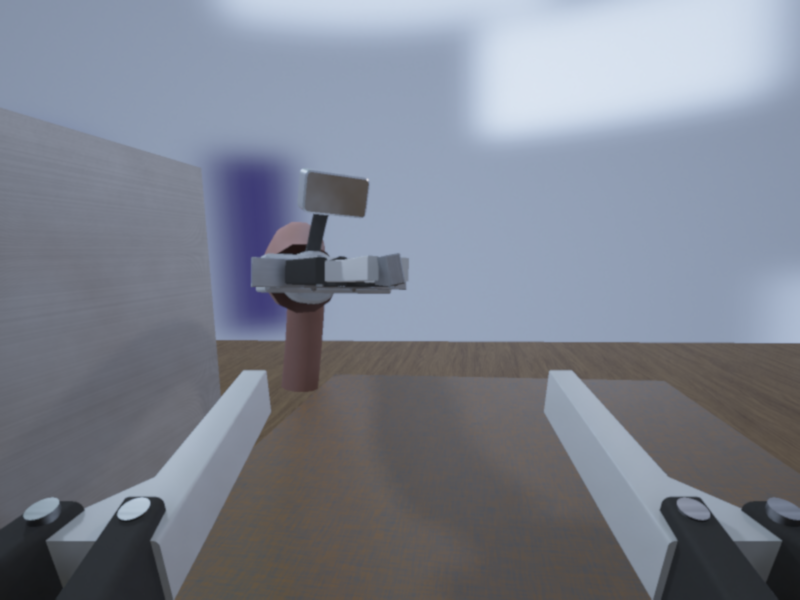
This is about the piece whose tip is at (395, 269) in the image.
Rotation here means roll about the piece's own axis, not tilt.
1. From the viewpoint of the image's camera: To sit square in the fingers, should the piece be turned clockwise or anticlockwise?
clockwise

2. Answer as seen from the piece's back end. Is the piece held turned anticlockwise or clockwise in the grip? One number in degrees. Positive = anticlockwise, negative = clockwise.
-13

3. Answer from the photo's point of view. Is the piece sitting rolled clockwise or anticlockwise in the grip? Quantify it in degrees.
anticlockwise, 13°

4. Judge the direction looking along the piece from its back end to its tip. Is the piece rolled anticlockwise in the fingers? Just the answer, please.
no

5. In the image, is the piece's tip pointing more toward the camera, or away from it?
toward
